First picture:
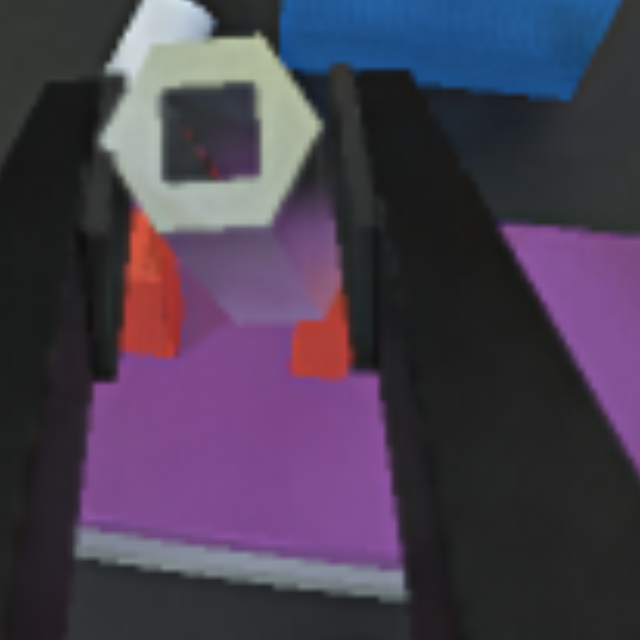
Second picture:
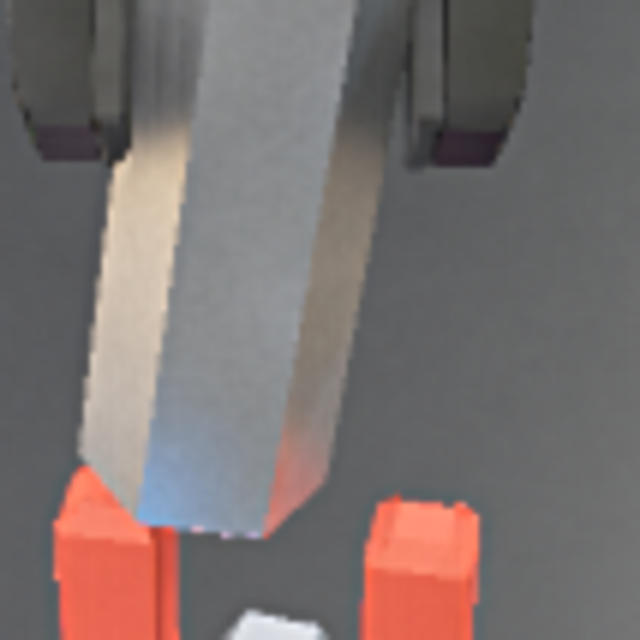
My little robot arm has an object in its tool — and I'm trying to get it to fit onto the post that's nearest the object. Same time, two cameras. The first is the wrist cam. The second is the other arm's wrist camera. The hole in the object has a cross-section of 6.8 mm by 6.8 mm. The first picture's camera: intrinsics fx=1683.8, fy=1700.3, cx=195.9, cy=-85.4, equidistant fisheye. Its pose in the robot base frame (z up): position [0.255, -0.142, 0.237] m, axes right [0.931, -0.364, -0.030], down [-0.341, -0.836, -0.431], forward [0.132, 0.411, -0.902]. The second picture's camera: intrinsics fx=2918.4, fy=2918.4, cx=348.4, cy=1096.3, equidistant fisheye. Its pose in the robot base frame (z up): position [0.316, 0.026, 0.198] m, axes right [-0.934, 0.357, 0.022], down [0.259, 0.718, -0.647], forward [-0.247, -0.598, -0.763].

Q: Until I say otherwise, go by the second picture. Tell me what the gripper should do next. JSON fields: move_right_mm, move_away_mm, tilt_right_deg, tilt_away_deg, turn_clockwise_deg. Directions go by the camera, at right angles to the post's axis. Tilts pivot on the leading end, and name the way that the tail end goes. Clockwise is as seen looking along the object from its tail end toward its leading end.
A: {"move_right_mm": -5.3, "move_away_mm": 1.4, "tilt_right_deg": -8, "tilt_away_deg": -2, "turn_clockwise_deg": 9}
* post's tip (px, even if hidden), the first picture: (337, 267)
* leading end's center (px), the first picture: (277, 250)
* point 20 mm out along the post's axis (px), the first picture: (349, 207)
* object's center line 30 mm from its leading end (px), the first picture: (230, 168)
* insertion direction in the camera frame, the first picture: [0.03, 0.43, 0.90]
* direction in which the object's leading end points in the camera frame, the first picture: [0.16, 0.38, 0.91]
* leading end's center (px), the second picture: (202, 471)
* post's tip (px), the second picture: (114, 488)
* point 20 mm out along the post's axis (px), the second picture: (104, 214)
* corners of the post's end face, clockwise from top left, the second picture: (82, 459), (164, 467), (147, 518), (64, 510)
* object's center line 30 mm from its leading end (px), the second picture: (270, 32)
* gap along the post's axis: 2.2 mm
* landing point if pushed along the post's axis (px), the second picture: (202, 500)
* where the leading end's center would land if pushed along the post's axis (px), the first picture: (277, 256)
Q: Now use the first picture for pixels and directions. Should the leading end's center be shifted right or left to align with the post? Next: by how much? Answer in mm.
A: right, 5.4 mm
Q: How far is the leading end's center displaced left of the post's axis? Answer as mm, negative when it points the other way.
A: 5.4
